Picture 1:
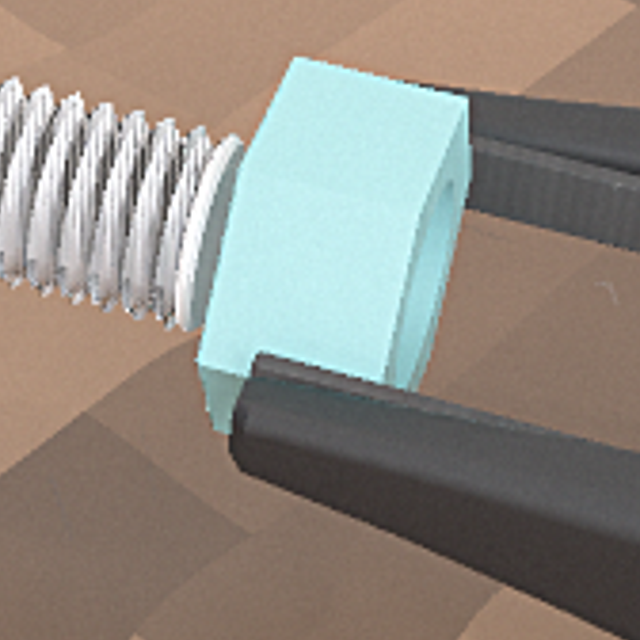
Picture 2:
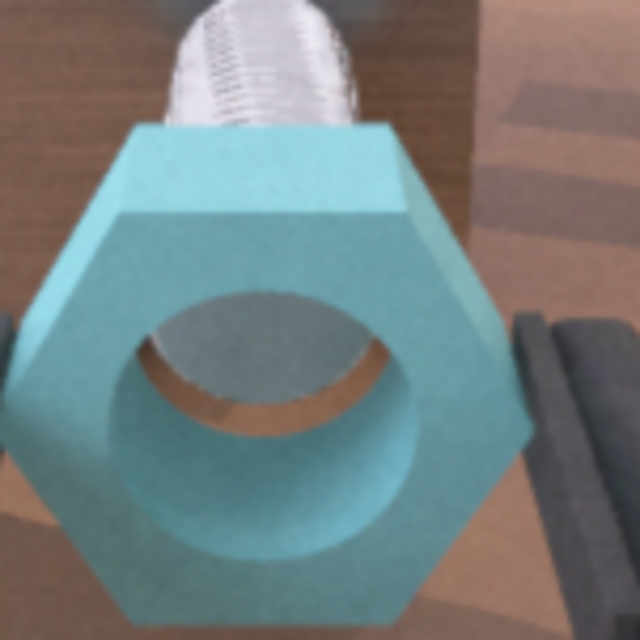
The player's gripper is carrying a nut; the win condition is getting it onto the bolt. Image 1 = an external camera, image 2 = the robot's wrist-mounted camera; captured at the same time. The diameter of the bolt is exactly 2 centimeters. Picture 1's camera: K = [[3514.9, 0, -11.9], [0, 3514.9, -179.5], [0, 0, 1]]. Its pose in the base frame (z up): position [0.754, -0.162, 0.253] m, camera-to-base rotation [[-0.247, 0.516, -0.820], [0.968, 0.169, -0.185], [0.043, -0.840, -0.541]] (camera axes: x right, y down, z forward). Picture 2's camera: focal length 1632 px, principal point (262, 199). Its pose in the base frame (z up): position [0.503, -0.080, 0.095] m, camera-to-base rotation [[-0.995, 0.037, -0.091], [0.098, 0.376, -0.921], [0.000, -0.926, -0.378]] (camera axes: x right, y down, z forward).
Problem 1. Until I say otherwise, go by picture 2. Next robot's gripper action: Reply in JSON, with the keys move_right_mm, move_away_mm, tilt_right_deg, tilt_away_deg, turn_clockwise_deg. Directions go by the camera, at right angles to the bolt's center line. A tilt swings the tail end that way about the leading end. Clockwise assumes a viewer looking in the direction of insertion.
{"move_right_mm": 0.0, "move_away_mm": 0.2, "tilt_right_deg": 0, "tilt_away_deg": 0, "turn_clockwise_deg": 0}
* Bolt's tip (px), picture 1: (219, 236)
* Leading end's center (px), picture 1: (252, 243)
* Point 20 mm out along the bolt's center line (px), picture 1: (422, 289)
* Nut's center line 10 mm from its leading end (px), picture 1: (353, 269)
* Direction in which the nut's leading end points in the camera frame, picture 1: [-0.94, -0.22, 0.27]
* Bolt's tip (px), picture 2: (262, 302)
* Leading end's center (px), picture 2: (263, 318)
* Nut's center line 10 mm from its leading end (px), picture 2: (262, 380)
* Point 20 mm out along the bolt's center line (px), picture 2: (262, 430)
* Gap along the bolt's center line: 3.3 mm
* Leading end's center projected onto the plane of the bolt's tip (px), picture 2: (263, 300)
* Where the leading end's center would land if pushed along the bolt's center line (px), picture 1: (219, 234)
